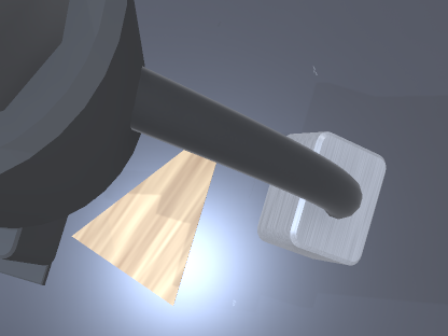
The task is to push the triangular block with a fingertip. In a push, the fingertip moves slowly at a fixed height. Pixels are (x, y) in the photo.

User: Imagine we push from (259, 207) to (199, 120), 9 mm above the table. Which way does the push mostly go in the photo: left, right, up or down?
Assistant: up

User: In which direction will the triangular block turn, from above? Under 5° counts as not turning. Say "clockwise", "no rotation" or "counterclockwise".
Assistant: counterclockwise
